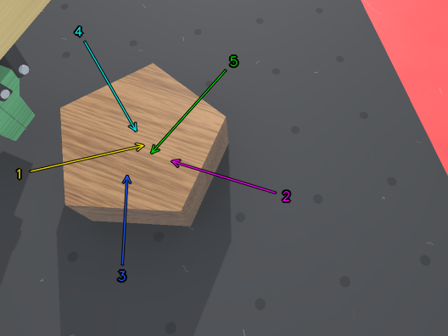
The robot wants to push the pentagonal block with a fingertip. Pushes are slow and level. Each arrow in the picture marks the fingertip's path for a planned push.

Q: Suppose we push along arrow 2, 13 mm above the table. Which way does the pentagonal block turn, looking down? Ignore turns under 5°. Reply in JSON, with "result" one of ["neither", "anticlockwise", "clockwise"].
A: {"result": "neither"}
